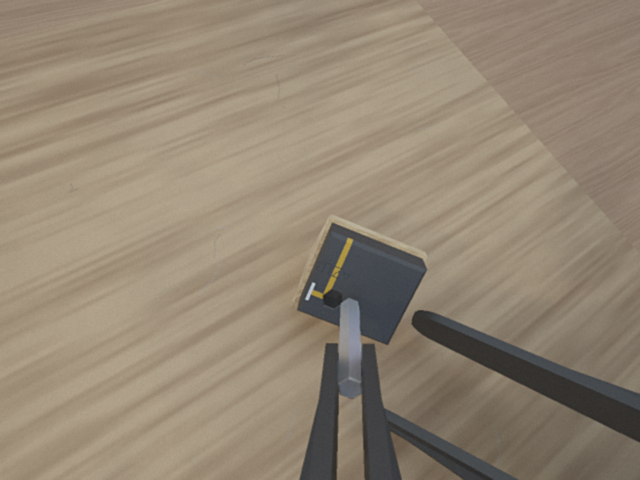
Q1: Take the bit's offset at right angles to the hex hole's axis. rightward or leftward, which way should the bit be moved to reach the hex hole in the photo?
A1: leftward
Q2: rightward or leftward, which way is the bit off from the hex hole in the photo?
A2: rightward
